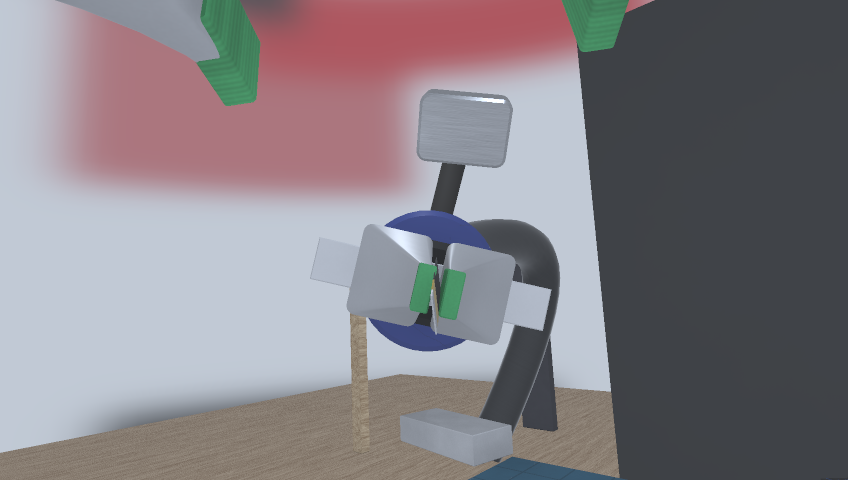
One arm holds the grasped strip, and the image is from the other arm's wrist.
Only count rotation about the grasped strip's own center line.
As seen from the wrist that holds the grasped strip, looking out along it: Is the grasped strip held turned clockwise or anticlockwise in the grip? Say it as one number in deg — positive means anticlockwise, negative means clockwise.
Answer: -19
